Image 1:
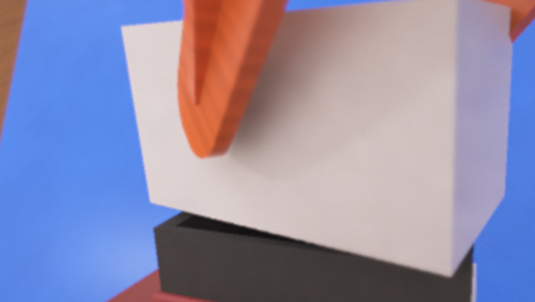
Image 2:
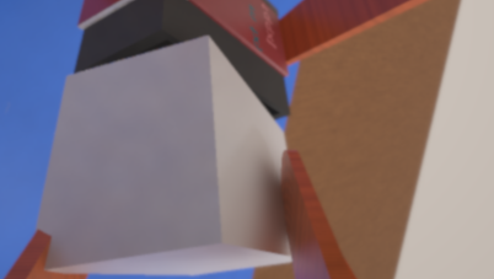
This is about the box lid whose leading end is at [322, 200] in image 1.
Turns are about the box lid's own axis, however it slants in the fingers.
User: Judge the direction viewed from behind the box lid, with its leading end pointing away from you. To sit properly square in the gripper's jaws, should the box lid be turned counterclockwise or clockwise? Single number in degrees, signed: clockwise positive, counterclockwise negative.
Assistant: 21.6

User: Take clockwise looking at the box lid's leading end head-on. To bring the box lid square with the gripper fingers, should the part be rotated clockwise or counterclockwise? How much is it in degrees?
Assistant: Counterclockwise, 21.6°

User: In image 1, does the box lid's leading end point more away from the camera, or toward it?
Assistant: Away

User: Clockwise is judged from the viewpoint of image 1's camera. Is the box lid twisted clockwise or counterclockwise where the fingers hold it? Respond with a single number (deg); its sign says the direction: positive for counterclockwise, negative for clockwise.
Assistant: 21.6

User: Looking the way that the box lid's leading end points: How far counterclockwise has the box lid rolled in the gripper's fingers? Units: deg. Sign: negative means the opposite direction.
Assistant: 21.6
